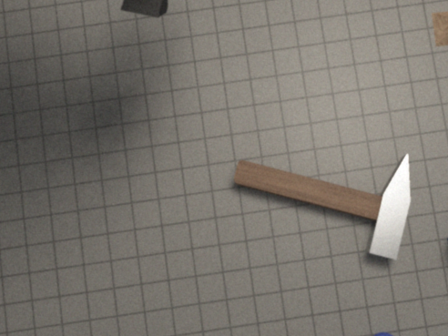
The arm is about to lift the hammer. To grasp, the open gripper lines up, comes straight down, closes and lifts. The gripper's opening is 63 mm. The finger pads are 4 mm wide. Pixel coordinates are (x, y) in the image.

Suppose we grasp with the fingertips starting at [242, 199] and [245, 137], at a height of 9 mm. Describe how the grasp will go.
It swings in the fingers, since they grip too far from its center of mass.
